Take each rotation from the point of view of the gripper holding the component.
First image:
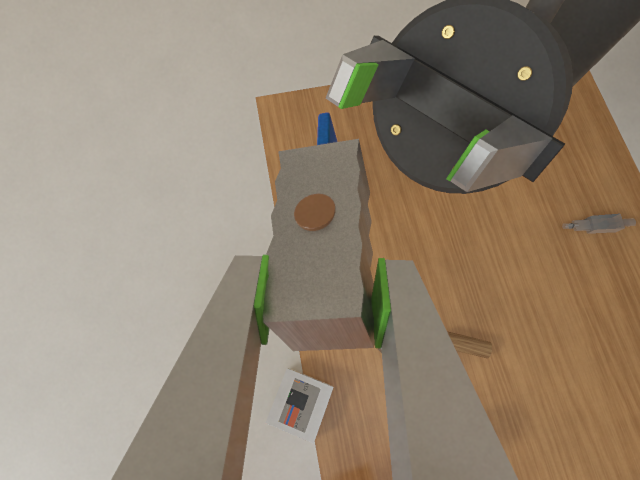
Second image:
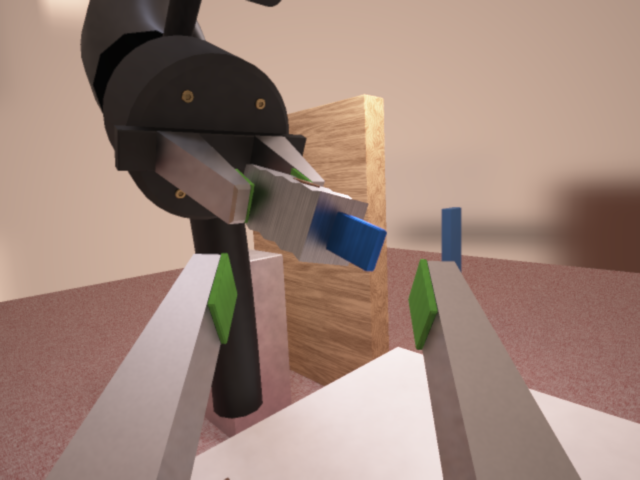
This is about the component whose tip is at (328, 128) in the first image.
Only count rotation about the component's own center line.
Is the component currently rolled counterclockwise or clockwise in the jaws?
counterclockwise

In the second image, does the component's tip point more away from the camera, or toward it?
toward
